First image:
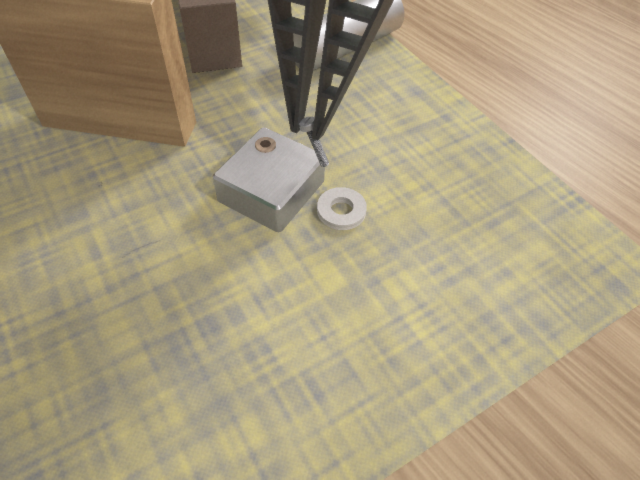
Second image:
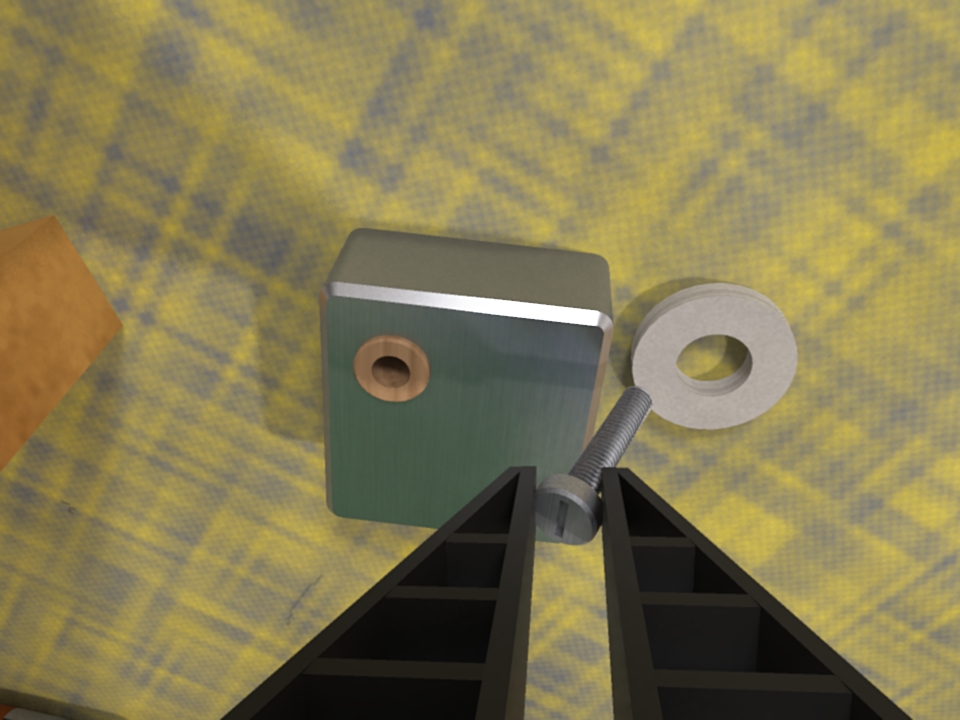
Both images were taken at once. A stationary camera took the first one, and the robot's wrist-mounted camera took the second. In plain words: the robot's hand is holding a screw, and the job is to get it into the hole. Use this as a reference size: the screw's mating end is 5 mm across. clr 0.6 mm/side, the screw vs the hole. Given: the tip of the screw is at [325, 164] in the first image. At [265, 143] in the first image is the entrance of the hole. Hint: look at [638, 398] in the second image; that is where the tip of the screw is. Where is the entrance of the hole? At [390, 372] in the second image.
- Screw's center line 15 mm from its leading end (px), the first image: [315, 142]
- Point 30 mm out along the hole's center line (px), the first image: [262, 101]
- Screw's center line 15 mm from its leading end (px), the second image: [601, 456]
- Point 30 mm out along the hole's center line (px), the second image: [349, 504]
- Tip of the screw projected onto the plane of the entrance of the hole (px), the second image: [637, 388]
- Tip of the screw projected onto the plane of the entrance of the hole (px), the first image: [324, 167]
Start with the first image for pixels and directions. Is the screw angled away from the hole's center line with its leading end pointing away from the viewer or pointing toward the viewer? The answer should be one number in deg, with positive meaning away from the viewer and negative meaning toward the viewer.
-11
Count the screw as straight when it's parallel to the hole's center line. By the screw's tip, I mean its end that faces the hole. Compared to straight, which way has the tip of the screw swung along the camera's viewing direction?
Toward the camera
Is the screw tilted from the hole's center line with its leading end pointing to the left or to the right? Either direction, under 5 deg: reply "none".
Right
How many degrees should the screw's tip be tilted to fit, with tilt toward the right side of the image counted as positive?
-21°
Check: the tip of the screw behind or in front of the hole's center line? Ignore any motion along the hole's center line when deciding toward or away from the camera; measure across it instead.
In front
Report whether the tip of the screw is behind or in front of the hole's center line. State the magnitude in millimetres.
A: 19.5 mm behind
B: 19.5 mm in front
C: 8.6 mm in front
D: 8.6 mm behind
B
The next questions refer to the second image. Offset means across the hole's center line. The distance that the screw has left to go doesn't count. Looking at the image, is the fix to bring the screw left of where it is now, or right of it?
The fix is to bring it left.
